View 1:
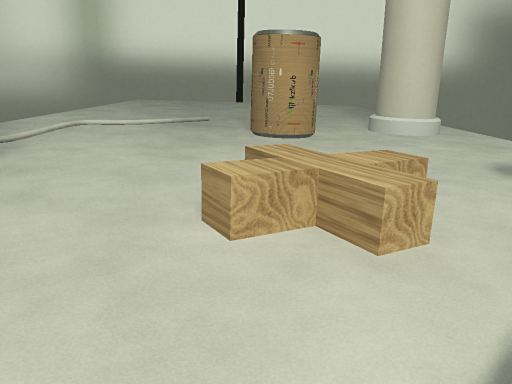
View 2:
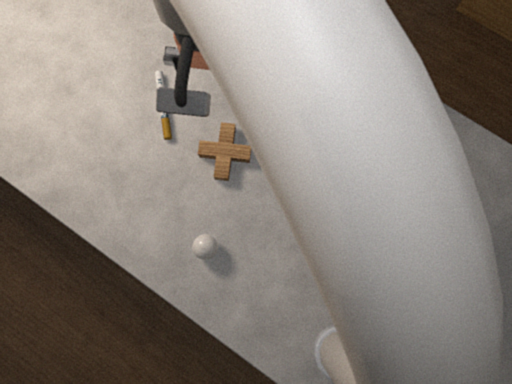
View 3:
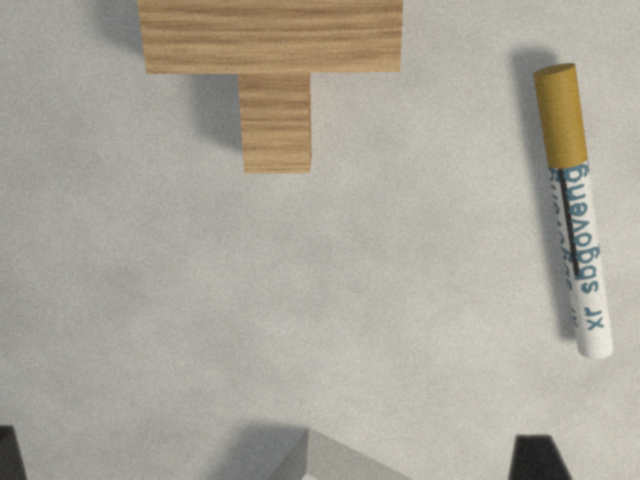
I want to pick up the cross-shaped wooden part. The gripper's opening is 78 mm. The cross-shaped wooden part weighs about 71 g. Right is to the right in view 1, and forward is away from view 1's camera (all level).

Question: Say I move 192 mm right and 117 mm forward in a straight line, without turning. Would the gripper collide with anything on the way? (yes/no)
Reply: no
